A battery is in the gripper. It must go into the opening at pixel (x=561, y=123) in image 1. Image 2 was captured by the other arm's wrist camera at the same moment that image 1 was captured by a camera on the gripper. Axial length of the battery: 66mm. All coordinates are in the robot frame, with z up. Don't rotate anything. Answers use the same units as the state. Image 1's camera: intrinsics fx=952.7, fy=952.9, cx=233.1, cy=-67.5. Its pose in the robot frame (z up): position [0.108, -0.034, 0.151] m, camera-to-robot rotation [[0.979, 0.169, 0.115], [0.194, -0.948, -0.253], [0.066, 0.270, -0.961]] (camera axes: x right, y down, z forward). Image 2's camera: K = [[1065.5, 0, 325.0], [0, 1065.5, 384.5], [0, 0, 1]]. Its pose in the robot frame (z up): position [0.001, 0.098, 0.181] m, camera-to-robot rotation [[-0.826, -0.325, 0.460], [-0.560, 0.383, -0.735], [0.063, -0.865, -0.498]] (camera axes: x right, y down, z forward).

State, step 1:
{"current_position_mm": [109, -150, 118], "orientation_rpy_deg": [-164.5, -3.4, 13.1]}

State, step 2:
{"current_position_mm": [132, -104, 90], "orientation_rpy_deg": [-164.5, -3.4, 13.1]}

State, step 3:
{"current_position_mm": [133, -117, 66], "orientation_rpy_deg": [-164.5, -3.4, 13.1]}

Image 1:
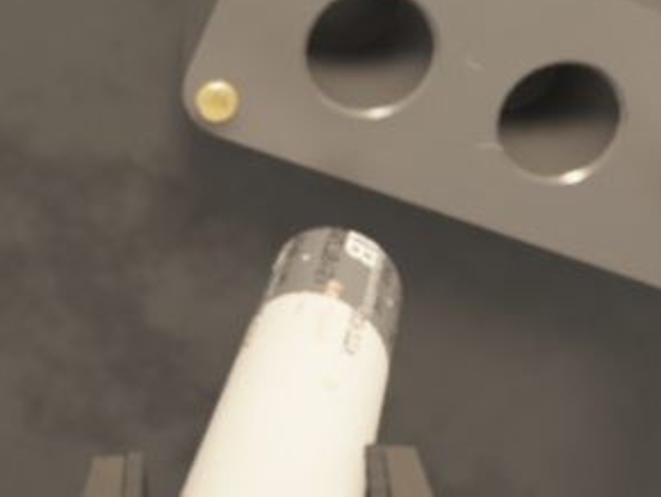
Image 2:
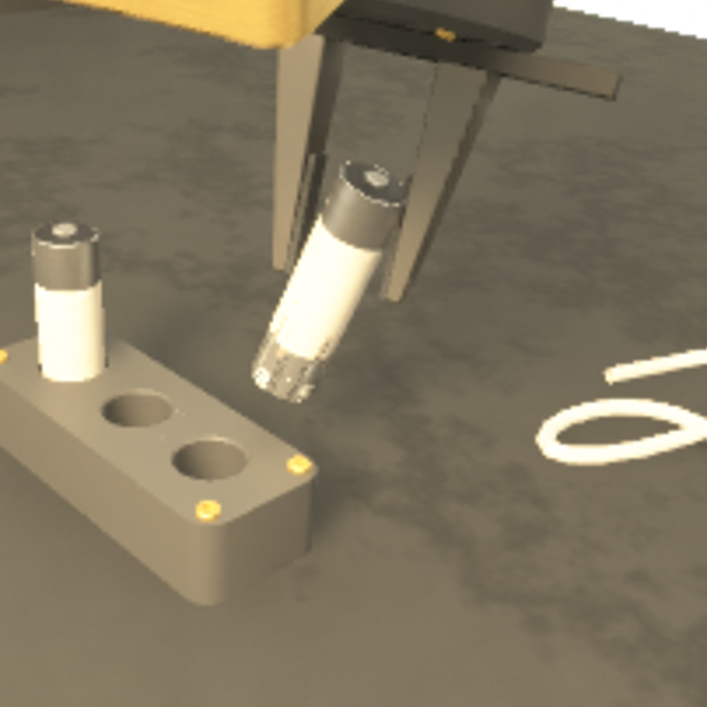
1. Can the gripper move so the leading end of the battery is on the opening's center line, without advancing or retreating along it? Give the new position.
[164, -91, 66]
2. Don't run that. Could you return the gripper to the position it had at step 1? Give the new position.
[109, -150, 118]
